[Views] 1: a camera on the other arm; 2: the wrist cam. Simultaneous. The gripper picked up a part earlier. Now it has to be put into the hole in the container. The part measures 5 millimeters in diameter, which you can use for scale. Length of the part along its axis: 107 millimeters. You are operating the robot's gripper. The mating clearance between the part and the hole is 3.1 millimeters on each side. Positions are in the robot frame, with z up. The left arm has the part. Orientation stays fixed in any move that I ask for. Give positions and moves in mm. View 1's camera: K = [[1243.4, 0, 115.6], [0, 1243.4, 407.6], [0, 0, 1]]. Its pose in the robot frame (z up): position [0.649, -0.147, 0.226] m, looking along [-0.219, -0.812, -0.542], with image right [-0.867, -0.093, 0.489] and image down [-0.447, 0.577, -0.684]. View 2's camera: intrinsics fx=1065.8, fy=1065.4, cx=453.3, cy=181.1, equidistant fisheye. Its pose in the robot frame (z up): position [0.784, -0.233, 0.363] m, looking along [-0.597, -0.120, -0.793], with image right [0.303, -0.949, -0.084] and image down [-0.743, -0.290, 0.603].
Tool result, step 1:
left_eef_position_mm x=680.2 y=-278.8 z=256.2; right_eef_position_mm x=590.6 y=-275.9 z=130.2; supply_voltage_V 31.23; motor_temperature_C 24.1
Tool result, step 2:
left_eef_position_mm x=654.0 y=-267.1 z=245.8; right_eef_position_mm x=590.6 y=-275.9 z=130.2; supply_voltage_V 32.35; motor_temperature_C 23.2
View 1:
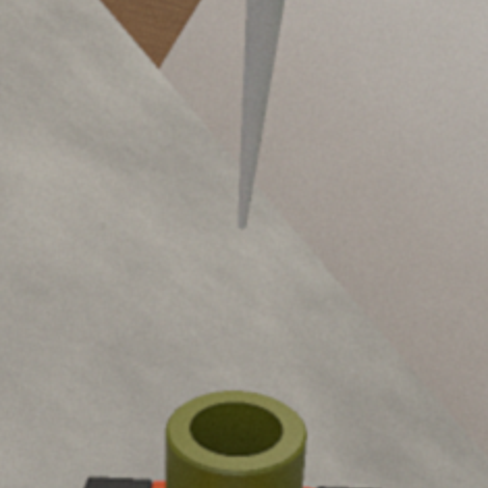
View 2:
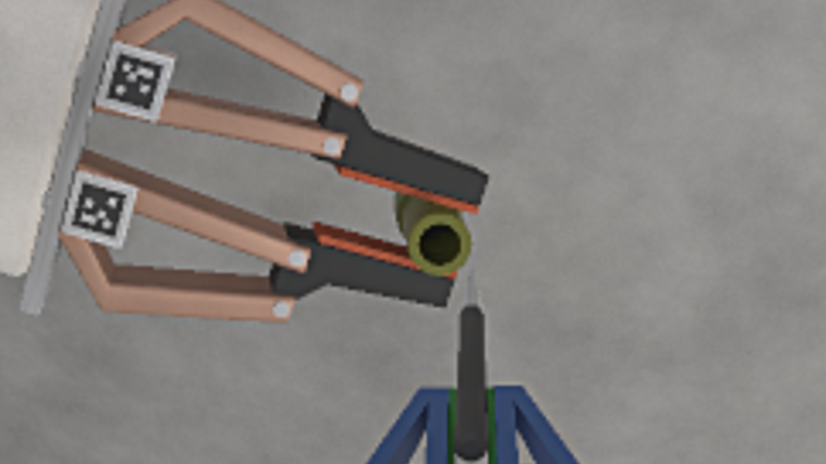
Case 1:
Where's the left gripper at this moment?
x=654.0 y=-267.1 z=245.8

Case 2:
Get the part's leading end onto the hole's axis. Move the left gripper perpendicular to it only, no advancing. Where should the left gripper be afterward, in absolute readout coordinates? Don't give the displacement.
x=653.9 y=-260.7 z=245.9
